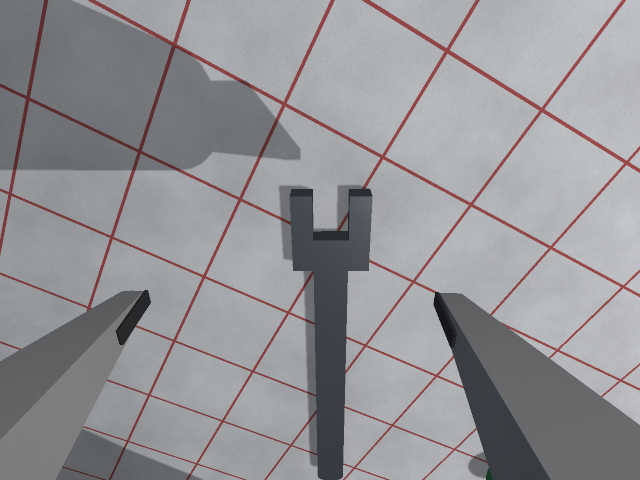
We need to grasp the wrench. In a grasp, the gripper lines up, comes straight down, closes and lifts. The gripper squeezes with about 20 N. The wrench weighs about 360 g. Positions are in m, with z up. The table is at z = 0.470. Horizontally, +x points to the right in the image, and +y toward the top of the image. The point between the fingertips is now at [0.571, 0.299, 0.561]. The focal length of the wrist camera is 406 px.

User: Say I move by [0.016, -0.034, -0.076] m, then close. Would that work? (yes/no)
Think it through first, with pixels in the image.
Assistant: Open fingertips: [252, 266] and [421, 267]
Their height above the table: 0.015 m
Way in: clear.
Between the pads: nothing. They close 0.004 m short of it.
Answer: no
